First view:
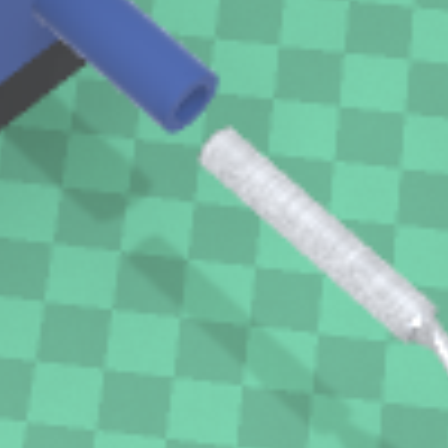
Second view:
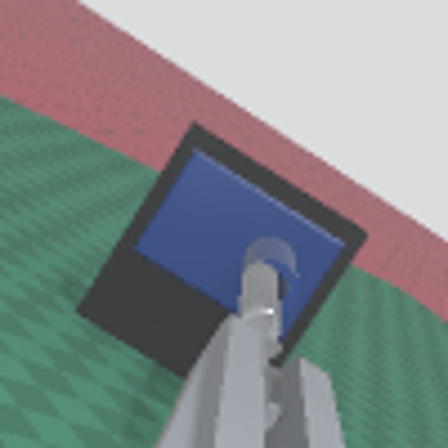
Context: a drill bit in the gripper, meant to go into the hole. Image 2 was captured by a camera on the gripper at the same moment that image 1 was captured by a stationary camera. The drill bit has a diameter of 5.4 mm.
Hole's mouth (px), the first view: (191, 103)
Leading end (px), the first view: (213, 143)
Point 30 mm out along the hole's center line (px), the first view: (377, 265)
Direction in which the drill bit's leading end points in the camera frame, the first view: [-0.67, -0.63, 0.40]
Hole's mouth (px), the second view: (270, 287)
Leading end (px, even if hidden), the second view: (259, 279)
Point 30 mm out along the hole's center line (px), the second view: (271, 331)
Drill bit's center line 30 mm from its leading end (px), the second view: (259, 323)
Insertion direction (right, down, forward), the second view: [0.05, -0.19, 0.98]
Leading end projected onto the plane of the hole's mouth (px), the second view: (260, 271)
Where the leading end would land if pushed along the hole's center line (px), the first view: (175, 110)
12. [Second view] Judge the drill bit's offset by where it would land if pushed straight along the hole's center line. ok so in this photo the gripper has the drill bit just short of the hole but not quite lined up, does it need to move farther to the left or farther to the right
farther to the right
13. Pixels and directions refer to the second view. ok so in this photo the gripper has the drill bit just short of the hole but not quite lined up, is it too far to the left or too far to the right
too far to the left
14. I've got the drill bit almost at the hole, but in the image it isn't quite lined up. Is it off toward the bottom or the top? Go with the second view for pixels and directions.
top
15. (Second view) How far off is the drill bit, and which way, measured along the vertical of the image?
2.6 mm toward the top
